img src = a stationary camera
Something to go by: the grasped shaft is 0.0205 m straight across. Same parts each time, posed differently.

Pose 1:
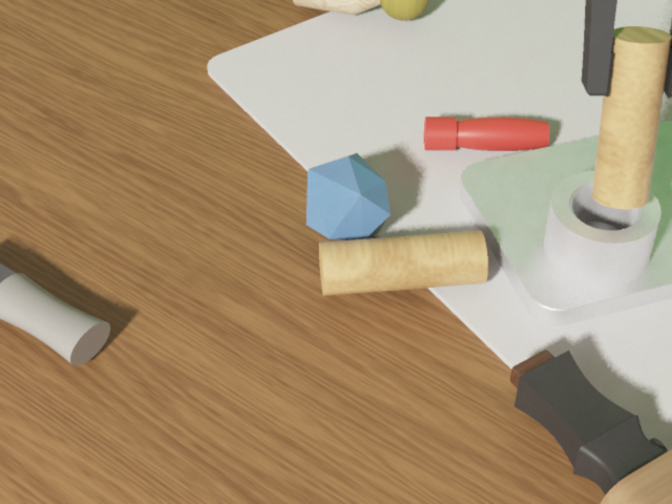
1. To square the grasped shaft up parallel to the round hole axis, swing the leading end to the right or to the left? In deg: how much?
left, 5 degrees

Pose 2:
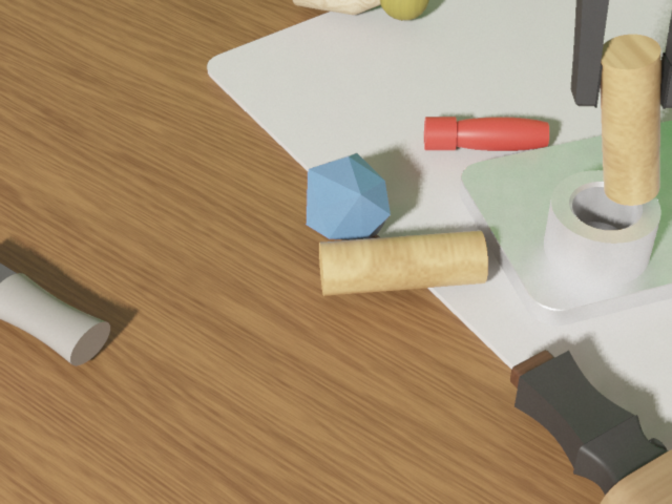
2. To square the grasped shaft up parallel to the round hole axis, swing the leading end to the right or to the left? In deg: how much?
left, 10 degrees

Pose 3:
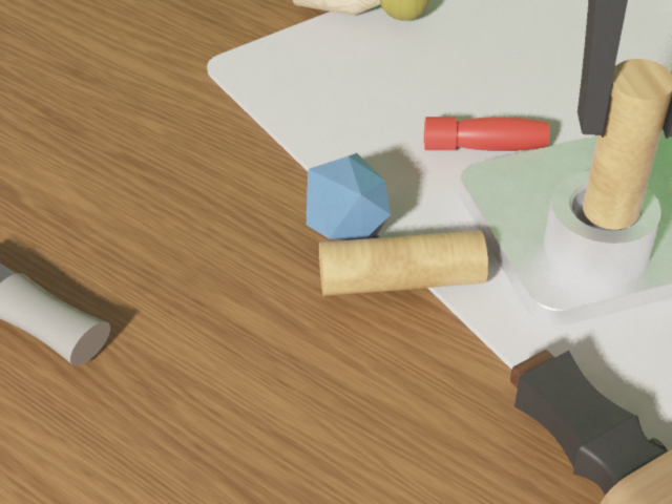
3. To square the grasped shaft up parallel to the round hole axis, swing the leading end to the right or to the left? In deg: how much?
right, 1 degree

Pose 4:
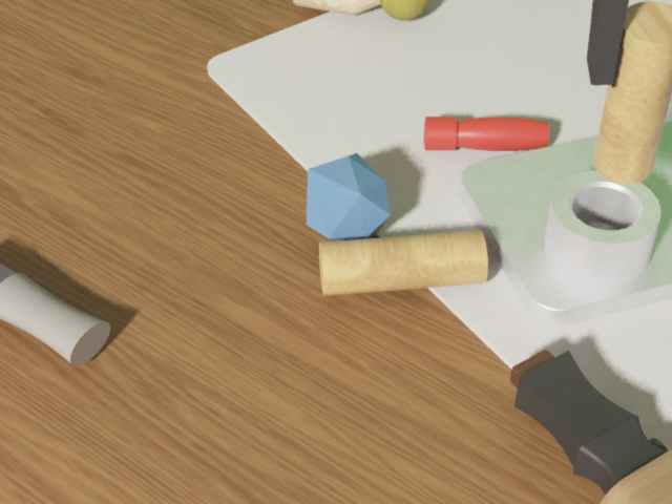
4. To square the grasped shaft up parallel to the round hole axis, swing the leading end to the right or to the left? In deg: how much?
0 degrees

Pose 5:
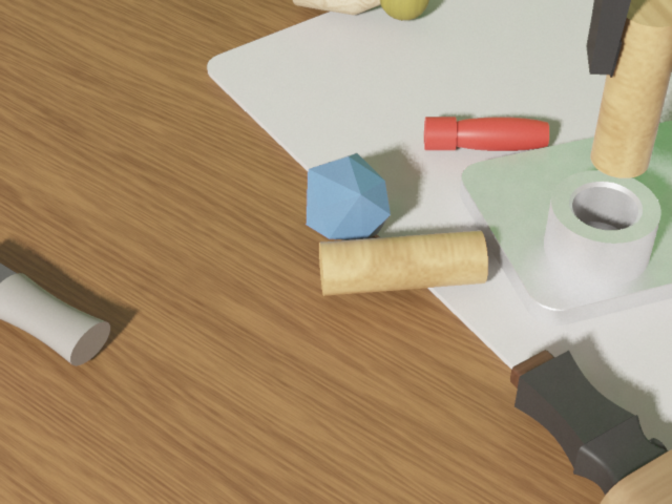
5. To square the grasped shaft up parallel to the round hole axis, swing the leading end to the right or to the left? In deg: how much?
0 degrees
